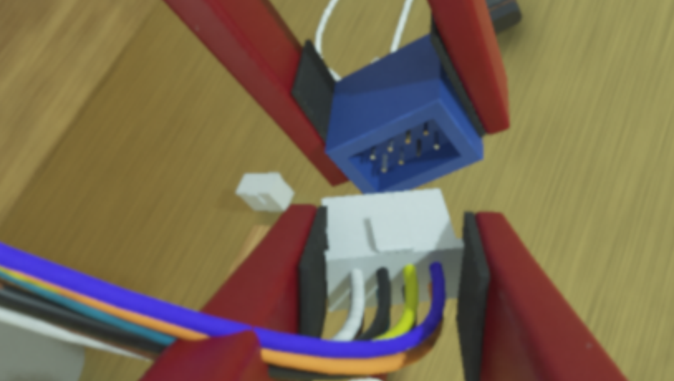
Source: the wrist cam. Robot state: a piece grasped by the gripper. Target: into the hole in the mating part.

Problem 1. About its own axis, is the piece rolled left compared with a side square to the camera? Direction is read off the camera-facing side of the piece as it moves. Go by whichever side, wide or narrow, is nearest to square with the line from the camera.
No

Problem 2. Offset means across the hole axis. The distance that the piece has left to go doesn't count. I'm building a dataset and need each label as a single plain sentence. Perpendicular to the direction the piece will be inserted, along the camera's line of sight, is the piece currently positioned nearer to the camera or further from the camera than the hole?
It is positioned nearer to the camera.

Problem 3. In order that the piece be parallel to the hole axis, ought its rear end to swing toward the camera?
No

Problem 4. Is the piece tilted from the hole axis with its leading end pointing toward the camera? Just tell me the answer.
No

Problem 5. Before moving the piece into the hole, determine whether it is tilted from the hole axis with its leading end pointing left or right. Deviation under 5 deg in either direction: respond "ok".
Left

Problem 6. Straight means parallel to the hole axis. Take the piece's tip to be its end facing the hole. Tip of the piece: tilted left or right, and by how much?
Left by 11°

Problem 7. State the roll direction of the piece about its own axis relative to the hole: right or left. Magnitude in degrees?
Right, 34 deg

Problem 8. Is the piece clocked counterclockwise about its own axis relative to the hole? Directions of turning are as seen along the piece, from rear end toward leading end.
No

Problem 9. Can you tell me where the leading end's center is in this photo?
(380, 217)

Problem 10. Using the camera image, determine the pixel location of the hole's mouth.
(404, 157)

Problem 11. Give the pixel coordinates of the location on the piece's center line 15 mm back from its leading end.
(394, 278)

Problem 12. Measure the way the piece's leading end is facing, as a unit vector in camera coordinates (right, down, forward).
[-0.15, -0.67, 0.73]

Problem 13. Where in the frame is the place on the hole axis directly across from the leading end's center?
(399, 252)

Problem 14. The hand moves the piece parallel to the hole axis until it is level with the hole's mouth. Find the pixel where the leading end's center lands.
(387, 121)
